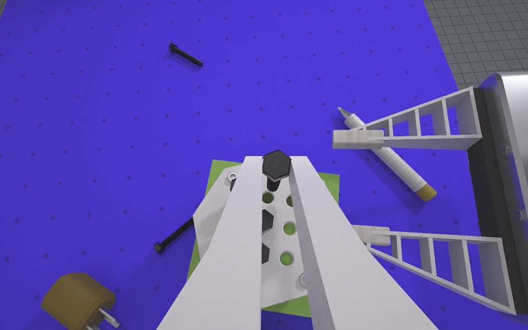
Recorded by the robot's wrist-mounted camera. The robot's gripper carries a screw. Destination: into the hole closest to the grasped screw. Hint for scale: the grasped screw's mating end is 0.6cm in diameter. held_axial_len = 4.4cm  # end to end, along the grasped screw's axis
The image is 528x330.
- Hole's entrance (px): x=267, y=197
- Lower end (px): x=272, y=186
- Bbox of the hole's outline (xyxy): [261, 191, 273, 203]
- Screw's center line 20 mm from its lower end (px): x=274, y=178
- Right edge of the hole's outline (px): x=273, y=197
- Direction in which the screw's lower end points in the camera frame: [0.00, 0.24, 0.97]

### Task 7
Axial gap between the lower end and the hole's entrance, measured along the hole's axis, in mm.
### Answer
Can't tell exactly when looking along the axis: probably 3 to 18 mm. A look from the side would settle it.
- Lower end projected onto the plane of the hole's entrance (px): x=272, y=194

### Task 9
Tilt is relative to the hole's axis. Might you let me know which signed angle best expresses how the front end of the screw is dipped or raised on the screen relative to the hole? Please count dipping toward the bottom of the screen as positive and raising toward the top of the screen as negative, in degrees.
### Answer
-7°

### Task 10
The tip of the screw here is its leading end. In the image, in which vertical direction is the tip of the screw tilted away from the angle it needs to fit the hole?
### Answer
Up

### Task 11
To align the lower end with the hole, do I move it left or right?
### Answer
Left

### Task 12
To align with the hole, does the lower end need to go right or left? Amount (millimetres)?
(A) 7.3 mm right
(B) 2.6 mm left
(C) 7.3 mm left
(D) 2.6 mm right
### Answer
B

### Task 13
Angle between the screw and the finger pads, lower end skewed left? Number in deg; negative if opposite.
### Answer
0

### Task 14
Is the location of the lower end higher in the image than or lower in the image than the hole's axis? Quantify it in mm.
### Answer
1.9 mm higher

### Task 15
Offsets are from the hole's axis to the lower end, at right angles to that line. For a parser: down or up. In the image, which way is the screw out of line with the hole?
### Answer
up
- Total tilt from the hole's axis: 7 degrees
